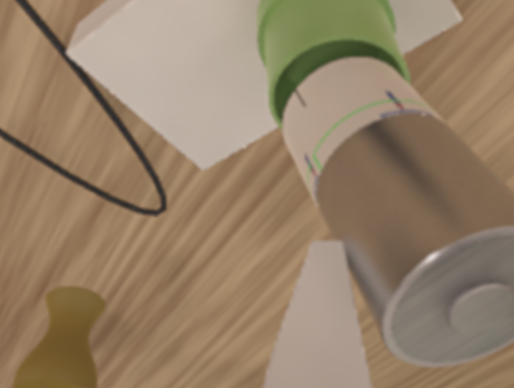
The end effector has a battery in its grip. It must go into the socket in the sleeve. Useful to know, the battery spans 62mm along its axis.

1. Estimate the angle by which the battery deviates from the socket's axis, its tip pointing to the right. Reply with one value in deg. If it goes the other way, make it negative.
-13.3

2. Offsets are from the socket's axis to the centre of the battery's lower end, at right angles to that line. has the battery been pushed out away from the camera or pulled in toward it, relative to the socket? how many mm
pushed out away from the camera, 2 mm

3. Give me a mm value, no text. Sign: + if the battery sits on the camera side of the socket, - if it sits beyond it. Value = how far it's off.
-2

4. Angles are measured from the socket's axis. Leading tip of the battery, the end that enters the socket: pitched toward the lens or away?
Away

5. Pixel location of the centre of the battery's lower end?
(345, 116)

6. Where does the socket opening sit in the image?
(338, 96)

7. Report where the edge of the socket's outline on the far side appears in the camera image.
(349, 142)

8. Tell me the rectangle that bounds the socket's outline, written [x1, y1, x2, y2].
[273, 39, 405, 144]

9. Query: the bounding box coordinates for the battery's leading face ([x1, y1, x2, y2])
[282, 57, 406, 169]

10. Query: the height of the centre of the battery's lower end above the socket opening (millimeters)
6 mm

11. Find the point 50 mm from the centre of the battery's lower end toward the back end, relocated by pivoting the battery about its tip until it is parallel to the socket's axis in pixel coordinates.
(384, 287)
